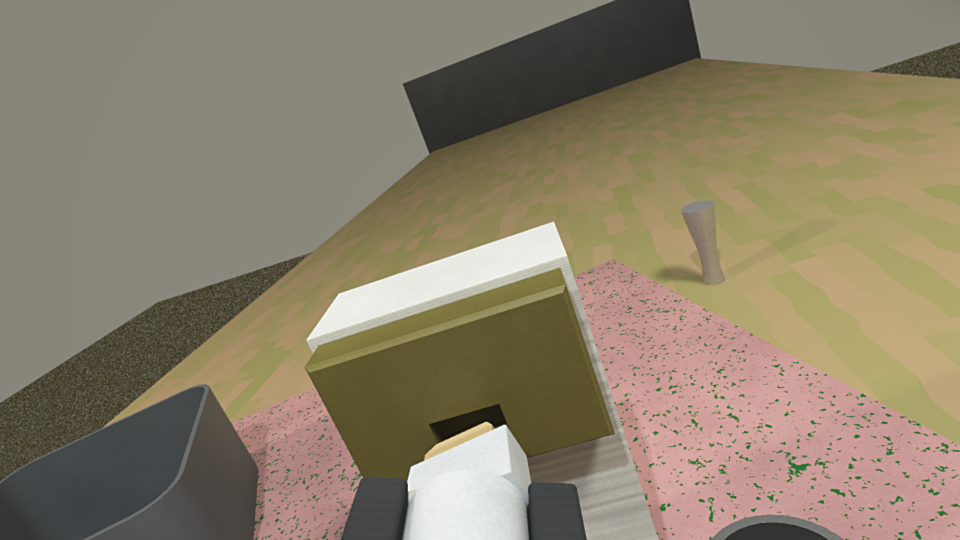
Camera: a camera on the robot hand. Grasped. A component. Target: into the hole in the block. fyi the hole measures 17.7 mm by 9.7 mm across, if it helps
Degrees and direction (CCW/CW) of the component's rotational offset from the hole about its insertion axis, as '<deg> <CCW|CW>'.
10 CCW

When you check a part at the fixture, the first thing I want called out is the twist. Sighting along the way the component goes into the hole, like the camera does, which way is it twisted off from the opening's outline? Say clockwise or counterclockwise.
counterclockwise

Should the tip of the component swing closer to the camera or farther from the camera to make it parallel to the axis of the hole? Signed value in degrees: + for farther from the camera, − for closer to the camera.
2

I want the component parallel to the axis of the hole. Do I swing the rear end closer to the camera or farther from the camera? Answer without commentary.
Closer

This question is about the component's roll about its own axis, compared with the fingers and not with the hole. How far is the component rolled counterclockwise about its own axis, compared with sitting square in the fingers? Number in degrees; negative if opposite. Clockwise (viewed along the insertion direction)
30

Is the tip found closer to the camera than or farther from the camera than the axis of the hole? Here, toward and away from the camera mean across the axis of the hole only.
Farther

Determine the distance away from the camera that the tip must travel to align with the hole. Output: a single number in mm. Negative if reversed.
-1.9
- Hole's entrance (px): [470, 430]
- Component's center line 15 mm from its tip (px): [467, 492]
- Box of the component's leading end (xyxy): [436, 421, 501, 465]
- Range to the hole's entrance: 13.5 cm
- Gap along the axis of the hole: 2.7 mm
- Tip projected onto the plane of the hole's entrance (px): [469, 436]
